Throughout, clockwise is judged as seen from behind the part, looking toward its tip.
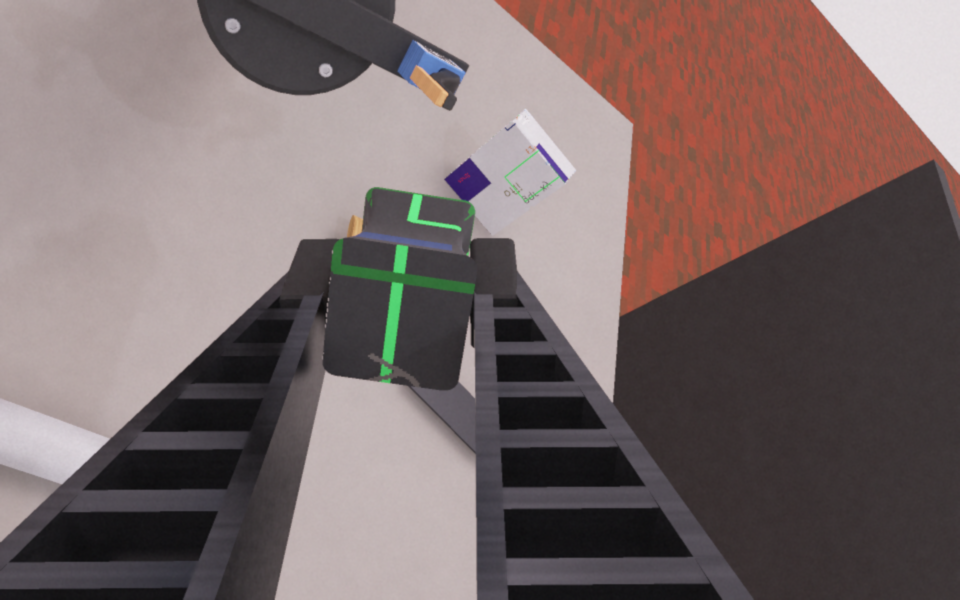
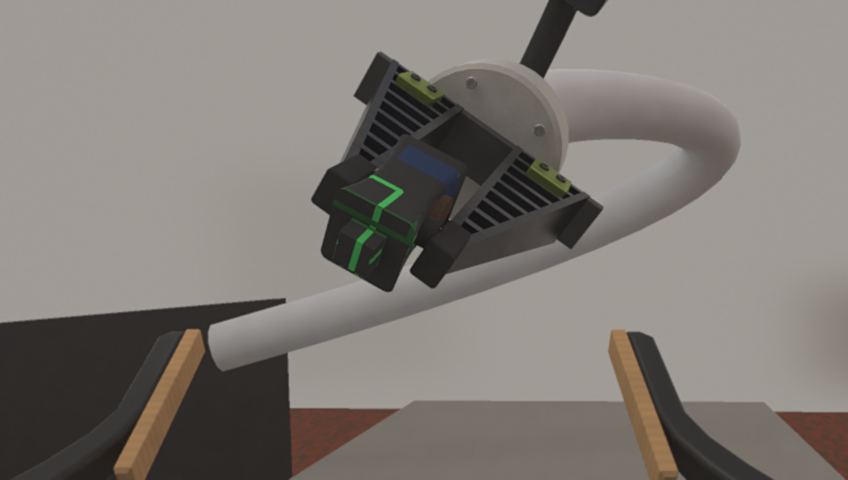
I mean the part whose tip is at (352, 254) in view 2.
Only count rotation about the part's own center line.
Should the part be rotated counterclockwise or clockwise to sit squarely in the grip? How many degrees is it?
9° counterclockwise

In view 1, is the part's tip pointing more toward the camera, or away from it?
away

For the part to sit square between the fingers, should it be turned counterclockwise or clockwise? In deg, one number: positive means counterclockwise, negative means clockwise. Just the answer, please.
9
